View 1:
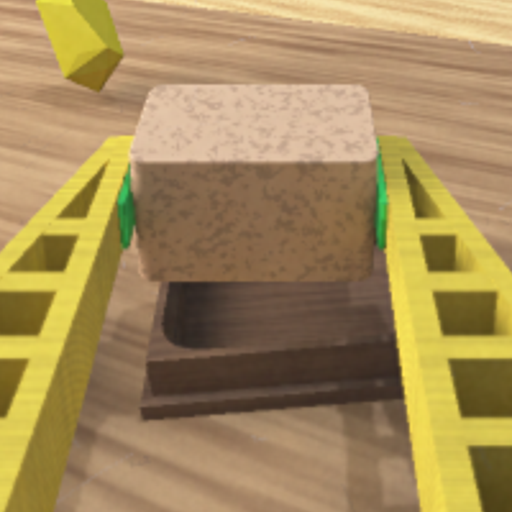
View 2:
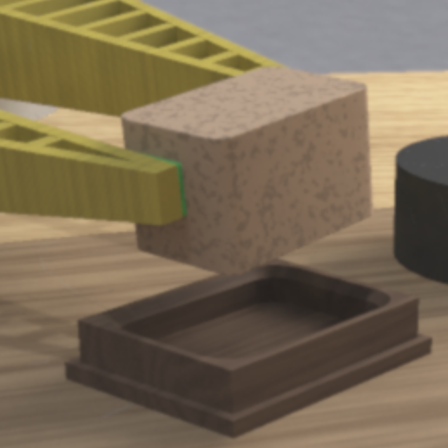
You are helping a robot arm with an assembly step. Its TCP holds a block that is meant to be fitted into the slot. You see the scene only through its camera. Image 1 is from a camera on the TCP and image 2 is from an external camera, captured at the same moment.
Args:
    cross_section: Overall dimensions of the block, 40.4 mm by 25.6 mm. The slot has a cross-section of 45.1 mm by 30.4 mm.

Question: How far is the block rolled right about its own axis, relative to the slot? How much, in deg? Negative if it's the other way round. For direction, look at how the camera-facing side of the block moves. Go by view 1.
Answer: -1
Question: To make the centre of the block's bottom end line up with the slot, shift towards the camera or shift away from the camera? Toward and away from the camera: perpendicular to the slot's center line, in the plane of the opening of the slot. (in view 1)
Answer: Away
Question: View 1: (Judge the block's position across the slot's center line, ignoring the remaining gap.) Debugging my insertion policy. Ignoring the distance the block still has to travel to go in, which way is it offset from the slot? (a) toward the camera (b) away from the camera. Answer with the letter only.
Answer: a
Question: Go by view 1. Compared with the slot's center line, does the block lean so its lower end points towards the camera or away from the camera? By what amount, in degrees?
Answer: 1 deg away
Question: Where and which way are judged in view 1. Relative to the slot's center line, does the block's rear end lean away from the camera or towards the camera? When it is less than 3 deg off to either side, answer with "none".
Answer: none
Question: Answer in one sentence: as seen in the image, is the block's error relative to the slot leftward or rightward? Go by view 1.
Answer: Its error is leftward.
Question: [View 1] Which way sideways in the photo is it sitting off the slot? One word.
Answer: left
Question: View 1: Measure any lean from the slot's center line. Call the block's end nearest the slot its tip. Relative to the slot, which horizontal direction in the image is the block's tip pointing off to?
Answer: Left
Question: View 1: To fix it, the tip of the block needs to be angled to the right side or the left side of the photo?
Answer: It needs to be angled to the right side.
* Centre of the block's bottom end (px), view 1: (258, 233)
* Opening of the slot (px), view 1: (294, 273)
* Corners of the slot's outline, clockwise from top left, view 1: (186, 233), (400, 214), (423, 322), (169, 343)
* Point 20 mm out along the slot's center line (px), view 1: (284, 187)
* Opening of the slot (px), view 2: (253, 308)
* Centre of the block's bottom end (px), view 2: (258, 230)
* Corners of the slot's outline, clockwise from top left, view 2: (106, 319), (272, 264), (392, 297), (230, 359)
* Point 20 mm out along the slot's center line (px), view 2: (251, 202)
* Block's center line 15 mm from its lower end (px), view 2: (251, 150)
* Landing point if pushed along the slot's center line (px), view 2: (259, 297)
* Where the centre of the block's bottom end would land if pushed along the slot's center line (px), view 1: (266, 289)
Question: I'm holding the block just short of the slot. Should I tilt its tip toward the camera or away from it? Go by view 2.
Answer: Toward the camera.
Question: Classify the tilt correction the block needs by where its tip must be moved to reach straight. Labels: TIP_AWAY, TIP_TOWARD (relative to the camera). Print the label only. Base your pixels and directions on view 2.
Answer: TIP_TOWARD
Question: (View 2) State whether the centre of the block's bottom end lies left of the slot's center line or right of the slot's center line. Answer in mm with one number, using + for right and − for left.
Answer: 1.1
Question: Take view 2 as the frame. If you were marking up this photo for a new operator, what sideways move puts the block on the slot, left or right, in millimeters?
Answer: Left, 1.1 mm
